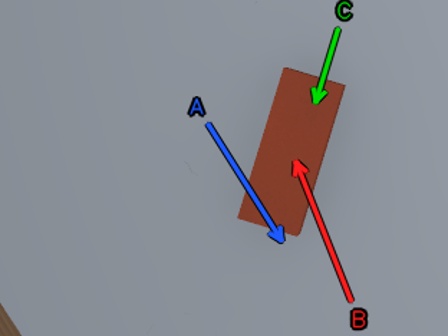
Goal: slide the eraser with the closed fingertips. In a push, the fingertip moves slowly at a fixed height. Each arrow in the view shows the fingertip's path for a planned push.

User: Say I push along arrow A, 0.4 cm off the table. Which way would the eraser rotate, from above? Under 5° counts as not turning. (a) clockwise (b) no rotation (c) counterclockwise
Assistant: c
